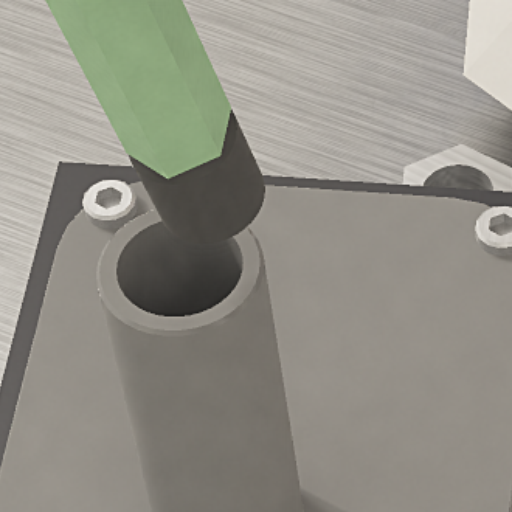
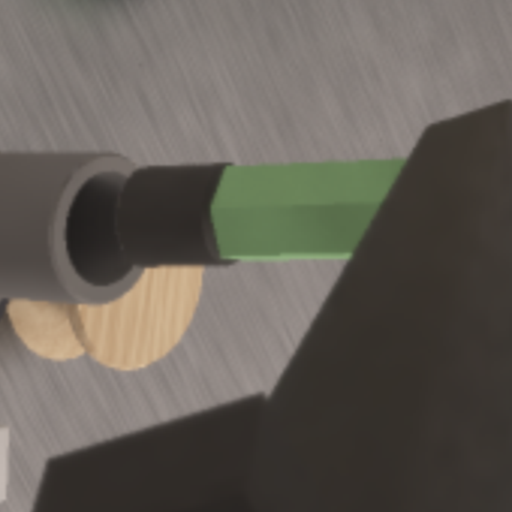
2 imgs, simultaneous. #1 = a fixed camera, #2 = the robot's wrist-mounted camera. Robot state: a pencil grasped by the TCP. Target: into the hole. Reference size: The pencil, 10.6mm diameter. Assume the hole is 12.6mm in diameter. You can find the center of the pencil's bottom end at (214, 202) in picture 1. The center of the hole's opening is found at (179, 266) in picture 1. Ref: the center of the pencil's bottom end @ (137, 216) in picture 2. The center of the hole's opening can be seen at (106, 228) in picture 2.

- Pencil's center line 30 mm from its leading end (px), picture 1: (122, 16)
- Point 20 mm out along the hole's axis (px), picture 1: (152, 130)
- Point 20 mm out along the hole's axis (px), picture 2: (239, 233)
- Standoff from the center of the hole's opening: 8.9 mm
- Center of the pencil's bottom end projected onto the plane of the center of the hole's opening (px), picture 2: (79, 214)
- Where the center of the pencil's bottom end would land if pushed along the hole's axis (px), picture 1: (224, 261)

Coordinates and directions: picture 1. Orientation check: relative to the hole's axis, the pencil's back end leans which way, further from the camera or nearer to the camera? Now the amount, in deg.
Nearer, 5.7 degrees

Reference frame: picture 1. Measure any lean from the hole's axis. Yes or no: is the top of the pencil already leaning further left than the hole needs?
yes

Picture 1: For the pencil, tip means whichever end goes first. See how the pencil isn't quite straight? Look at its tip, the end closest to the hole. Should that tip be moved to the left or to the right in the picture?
Left

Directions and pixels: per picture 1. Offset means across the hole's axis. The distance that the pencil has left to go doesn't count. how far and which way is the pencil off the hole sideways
4.5 mm right

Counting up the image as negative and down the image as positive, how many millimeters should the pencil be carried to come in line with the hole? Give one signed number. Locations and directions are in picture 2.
+1.3 mm

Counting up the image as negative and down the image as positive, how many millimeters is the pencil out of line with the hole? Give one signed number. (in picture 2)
-1.3 mm

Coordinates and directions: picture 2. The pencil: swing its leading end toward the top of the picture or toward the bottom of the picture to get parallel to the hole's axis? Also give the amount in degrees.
Up, 3.3 degrees

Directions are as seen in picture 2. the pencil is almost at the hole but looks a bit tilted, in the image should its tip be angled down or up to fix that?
its tip should be angled up.
